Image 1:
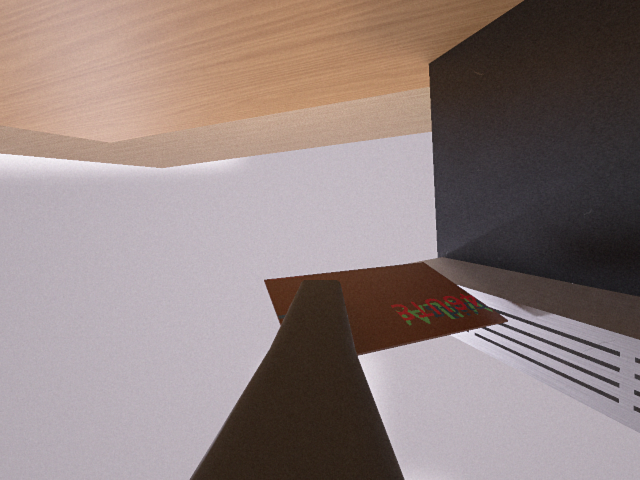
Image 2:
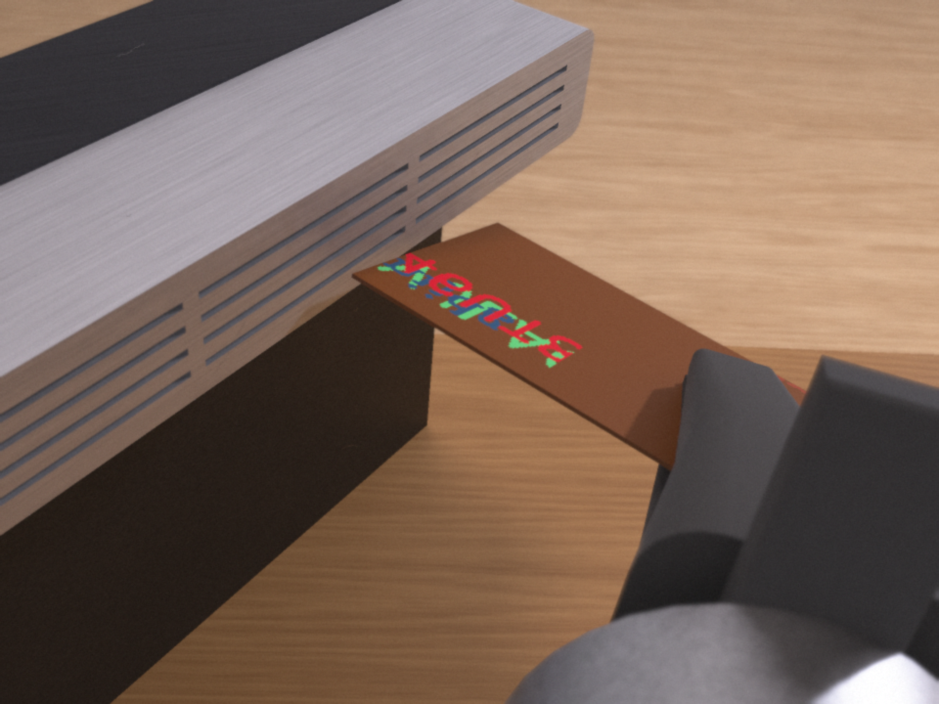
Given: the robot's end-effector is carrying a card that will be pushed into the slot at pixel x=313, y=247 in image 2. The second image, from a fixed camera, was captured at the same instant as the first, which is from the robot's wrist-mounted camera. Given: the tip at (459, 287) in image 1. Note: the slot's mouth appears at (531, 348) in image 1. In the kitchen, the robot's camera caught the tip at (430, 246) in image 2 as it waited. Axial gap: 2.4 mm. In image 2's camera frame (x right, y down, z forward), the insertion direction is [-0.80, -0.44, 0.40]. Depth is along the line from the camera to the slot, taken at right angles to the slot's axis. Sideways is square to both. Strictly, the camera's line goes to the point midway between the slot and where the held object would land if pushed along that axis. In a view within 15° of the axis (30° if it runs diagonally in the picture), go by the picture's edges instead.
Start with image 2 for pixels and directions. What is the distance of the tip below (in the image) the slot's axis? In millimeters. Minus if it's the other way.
-10.6
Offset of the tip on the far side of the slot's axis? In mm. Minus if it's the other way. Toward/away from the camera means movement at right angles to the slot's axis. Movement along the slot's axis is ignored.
35.4
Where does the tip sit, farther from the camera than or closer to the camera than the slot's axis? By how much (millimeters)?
35.4 mm farther
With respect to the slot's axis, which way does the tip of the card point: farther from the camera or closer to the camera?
closer
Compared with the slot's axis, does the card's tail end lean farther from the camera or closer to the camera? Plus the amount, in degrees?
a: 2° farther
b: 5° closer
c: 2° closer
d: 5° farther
a
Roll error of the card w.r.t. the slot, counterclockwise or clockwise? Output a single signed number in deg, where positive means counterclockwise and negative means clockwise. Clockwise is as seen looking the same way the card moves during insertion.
-16
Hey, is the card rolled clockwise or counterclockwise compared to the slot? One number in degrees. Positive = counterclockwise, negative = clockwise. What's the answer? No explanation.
-16
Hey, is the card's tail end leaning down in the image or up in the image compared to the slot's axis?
down
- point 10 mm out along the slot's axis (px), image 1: (512, 354)
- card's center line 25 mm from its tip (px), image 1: (415, 294)
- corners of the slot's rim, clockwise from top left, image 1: (475, 322), (616, 381), (615, 386), (475, 325)
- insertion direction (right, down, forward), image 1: [0.92, -0.12, 0.36]
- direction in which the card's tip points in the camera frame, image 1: [0.93, -0.06, 0.37]
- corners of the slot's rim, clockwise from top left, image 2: (204, 313), (404, 185), (404, 192), (205, 320)
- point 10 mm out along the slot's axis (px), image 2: (355, 269)
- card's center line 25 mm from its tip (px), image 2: (528, 302)
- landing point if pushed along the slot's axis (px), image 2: (421, 242)
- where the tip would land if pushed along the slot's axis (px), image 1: (463, 286)
